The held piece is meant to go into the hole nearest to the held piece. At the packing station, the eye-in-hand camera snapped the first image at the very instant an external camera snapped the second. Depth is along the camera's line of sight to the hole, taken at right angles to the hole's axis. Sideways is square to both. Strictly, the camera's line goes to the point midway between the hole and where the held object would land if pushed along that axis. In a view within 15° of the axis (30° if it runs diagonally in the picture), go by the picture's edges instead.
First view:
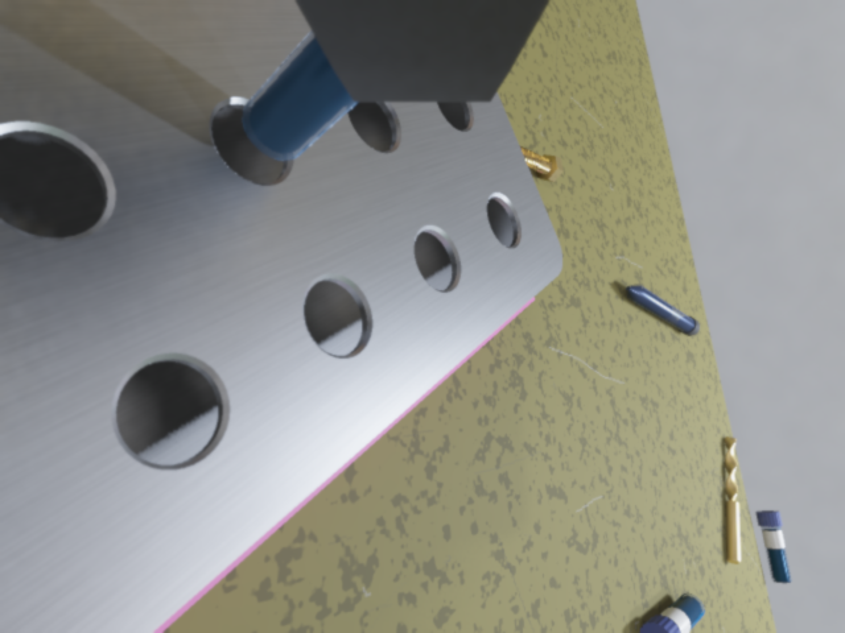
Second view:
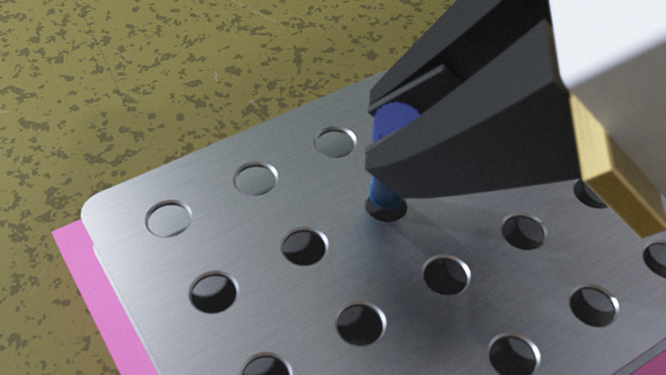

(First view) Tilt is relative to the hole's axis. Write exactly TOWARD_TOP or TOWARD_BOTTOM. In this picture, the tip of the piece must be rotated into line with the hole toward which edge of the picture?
TOWARD_TOP

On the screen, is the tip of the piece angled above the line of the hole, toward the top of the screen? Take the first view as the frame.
No

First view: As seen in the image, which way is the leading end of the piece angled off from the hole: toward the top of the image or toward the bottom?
bottom

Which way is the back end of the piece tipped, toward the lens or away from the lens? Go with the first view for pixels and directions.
Away from the lens

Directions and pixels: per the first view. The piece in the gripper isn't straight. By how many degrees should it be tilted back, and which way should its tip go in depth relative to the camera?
6°, tip away from the camera

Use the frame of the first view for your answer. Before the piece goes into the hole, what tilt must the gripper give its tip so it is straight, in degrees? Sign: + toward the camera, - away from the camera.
-6°
